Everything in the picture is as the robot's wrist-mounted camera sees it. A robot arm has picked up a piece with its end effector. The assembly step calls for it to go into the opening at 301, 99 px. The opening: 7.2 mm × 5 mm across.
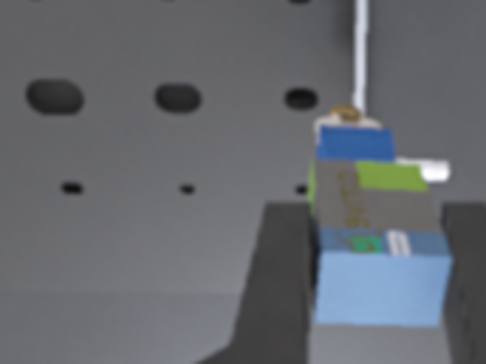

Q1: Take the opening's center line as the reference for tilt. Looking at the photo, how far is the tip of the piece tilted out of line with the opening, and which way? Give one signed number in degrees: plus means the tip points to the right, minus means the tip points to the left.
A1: -4.5°

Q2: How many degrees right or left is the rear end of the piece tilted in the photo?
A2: 4.5° right.

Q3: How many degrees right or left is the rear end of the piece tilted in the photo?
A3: 4.5° right.

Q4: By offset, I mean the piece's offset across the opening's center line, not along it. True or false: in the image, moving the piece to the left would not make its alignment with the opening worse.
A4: True

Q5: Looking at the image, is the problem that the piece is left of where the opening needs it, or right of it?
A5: It's right of it.
